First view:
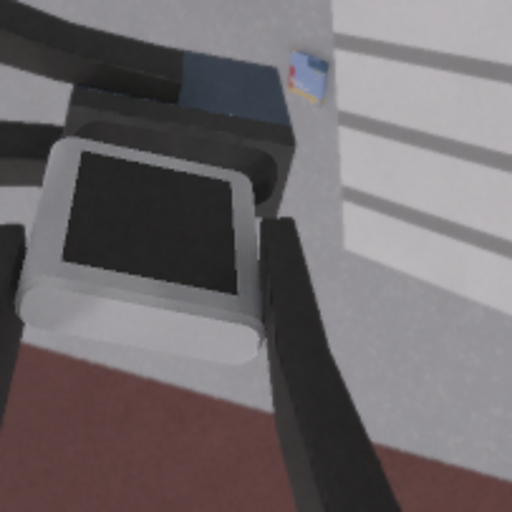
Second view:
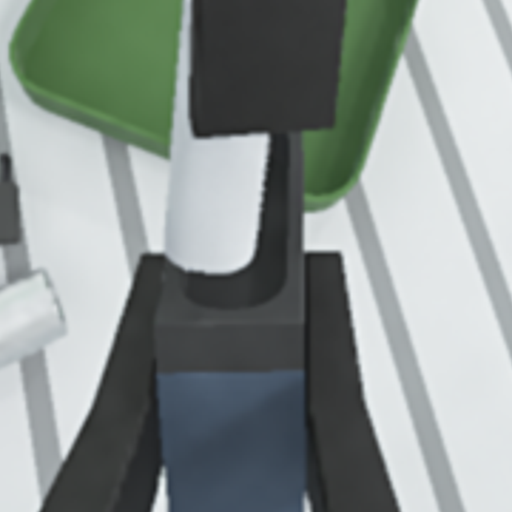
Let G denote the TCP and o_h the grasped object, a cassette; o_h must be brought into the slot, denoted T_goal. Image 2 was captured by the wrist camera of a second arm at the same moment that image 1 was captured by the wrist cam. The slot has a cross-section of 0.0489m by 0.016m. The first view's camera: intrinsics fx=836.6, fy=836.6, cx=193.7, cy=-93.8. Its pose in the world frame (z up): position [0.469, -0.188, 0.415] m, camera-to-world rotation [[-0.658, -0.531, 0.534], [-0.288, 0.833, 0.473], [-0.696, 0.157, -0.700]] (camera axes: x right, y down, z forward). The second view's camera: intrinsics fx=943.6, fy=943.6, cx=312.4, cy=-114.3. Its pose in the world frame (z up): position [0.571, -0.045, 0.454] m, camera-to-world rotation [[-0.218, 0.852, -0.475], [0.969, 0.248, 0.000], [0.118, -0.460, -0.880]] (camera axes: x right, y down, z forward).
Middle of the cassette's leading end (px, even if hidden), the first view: (151, 173)
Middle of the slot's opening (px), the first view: (174, 164)
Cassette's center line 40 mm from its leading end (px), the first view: (140, 324)
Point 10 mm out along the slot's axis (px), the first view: (174, 190)
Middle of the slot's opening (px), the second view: (240, 201)
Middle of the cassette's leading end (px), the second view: (223, 179)
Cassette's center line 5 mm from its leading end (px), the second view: (226, 151)
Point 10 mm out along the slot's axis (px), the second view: (238, 149)
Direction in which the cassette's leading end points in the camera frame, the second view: [-0.12, 0.95, 0.29]
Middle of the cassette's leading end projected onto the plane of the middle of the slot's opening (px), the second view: (225, 223)
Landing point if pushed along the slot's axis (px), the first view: (152, 152)
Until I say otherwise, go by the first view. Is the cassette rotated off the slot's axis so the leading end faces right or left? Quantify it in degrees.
Right, 1 degree
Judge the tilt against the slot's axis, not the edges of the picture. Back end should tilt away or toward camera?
toward
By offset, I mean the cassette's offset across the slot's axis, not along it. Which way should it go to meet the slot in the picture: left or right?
Right
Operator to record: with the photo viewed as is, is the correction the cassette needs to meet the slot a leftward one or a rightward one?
Rightward
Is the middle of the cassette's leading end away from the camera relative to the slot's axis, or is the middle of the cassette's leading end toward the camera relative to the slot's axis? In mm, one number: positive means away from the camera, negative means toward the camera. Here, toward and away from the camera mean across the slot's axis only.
-3.0
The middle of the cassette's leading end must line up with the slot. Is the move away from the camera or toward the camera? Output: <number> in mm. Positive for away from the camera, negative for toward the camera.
3.0
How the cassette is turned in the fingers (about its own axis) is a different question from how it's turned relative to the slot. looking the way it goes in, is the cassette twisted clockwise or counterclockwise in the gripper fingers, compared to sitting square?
clockwise
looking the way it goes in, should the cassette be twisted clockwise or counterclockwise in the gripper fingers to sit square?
counterclockwise
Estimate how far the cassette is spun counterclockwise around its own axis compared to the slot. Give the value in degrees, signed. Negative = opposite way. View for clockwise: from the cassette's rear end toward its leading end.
-3
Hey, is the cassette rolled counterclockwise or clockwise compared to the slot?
Clockwise
